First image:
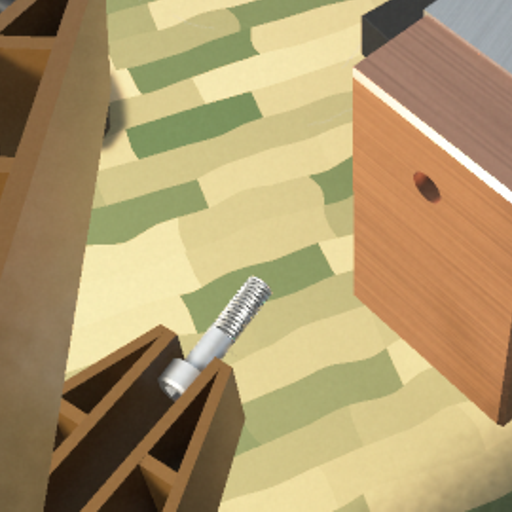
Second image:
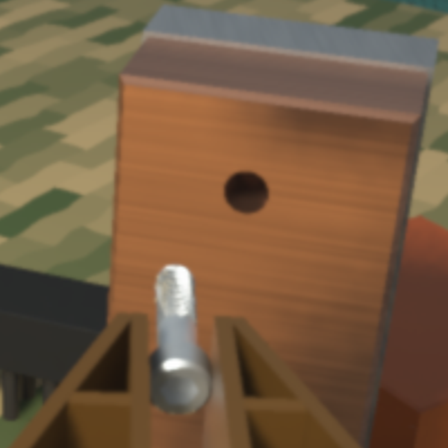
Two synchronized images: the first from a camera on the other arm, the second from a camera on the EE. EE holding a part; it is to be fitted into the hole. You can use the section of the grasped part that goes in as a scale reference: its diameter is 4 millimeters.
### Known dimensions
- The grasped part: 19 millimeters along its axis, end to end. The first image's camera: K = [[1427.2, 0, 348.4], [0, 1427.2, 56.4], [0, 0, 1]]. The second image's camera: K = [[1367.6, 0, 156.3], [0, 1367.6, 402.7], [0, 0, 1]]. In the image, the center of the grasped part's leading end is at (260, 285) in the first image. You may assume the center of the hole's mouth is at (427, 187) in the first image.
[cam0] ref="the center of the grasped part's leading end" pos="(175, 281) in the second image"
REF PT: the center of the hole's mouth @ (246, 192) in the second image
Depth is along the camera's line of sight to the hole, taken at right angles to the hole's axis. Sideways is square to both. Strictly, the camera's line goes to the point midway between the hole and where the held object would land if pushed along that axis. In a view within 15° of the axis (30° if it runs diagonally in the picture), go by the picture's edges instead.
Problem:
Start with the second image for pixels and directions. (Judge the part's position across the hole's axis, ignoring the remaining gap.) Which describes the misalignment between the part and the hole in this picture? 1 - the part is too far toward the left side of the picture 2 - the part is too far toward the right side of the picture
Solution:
1
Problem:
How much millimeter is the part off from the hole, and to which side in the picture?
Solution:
3.2 mm to the left
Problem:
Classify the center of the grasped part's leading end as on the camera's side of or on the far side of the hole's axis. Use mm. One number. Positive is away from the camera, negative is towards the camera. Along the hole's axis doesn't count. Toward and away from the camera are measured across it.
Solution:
-1.2
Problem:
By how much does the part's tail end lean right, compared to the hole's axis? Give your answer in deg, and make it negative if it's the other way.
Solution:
+14
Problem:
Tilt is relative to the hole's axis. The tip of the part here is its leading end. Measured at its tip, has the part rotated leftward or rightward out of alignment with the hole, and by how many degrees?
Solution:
Leftward, 14°
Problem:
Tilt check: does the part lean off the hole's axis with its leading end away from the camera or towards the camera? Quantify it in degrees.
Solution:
0°
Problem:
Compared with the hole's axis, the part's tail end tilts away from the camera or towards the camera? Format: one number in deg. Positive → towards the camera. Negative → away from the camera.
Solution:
0
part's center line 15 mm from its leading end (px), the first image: (193, 371)
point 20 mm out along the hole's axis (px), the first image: (325, 267)
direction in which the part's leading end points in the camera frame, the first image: [0.55, -0.67, 0.50]
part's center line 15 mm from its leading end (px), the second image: (178, 365)
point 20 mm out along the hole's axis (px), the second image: (216, 264)
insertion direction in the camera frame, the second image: [0.22, -0.52, 0.83]
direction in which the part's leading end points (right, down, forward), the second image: [-0.01, -0.60, 0.80]
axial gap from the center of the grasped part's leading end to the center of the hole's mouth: 29.3 mm
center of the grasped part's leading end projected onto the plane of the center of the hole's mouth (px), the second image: (225, 173)
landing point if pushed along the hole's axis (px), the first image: (414, 168)
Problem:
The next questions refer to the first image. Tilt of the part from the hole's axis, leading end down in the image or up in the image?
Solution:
up
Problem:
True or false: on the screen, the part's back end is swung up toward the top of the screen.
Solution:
False
